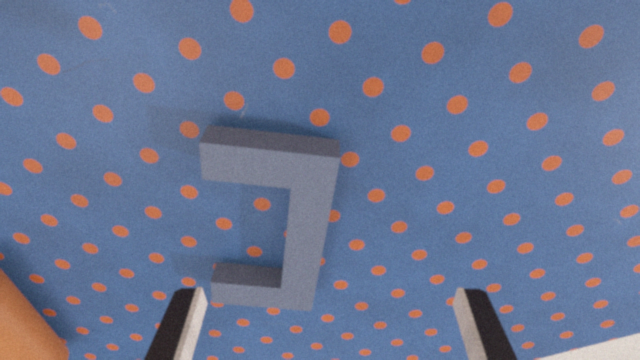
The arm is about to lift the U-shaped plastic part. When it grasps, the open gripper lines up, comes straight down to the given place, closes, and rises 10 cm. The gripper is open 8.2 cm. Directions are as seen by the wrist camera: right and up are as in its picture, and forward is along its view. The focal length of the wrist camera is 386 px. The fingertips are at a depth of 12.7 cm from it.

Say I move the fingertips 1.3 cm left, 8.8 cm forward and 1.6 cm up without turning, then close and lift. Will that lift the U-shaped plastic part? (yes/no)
yes
